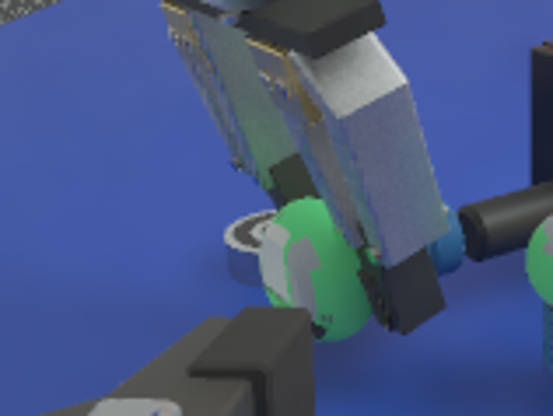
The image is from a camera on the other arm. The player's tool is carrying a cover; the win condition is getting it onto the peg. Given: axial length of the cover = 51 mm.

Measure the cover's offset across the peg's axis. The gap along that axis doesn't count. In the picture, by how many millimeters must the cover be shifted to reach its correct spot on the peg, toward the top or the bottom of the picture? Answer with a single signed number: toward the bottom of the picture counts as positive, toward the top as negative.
+2 mm

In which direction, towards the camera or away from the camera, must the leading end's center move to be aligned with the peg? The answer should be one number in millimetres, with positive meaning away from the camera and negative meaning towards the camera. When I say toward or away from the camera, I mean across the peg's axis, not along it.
3
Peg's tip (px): (466, 235)
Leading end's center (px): (443, 234)
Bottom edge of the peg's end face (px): (472, 257)
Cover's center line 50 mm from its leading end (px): (284, 280)
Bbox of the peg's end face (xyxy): [453, 212, 479, 257]
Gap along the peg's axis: 9 mm
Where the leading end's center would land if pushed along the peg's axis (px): (468, 226)
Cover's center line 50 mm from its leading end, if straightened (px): (284, 280)
